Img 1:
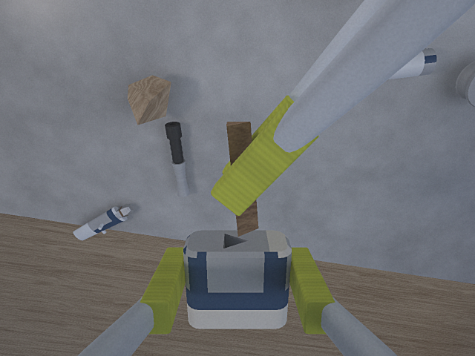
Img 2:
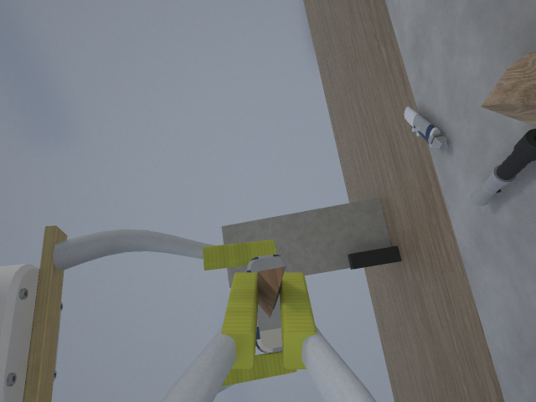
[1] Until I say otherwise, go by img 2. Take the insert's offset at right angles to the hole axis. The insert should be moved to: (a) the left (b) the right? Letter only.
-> b

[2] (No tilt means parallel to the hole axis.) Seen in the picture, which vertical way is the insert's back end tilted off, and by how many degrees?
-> Up, 5°

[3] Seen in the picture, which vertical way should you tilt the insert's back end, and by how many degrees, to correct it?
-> Down, 5°

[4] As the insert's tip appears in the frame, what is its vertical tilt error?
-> Tip tilted down

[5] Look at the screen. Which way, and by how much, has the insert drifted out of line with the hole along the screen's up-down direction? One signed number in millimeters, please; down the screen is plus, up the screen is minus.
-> +6.0 mm

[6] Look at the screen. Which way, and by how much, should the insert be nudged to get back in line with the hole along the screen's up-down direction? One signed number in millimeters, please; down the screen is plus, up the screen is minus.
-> -6.0 mm
